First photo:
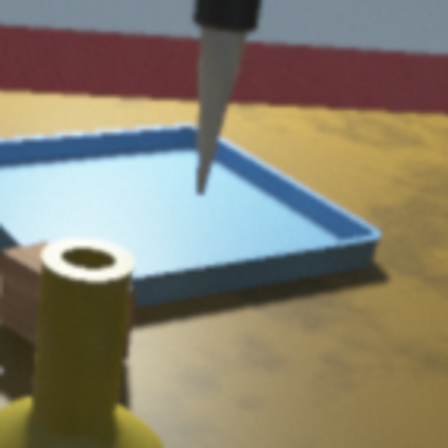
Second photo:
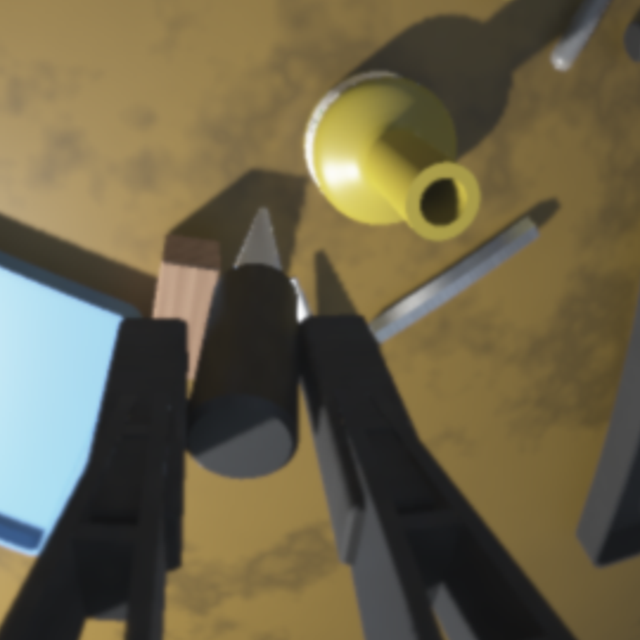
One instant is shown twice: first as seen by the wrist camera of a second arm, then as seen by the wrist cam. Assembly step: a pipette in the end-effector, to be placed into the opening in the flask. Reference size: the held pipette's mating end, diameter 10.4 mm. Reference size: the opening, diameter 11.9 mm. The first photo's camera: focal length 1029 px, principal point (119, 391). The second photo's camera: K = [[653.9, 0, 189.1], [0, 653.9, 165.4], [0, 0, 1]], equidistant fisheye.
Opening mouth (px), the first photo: (88, 258)
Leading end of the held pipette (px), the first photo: (200, 194)
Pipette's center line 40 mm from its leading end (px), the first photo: (227, 11)
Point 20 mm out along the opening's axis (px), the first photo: (97, 163)
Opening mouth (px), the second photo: (443, 202)
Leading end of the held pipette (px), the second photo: (263, 212)
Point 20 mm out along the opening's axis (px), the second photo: (476, 232)
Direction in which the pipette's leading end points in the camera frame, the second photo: [0.14, -0.33, 0.94]
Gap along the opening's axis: 3.0 mm
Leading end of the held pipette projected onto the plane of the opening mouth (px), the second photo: (262, 208)
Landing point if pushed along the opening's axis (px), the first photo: (198, 206)

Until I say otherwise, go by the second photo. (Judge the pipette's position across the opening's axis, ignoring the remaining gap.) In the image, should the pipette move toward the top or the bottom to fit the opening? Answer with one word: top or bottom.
top

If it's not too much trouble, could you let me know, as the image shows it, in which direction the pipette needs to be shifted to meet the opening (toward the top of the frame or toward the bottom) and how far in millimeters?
Toward the top of the frame, 1.2 mm

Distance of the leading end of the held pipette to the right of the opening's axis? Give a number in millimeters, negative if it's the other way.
-42.2

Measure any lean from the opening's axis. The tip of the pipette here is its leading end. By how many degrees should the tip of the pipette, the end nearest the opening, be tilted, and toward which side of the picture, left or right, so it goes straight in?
7° to the left

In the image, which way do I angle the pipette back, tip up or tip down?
Tip down

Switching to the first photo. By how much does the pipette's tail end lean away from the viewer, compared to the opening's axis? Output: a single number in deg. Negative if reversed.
8

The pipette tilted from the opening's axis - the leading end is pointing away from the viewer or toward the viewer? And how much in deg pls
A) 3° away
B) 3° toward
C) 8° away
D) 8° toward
D
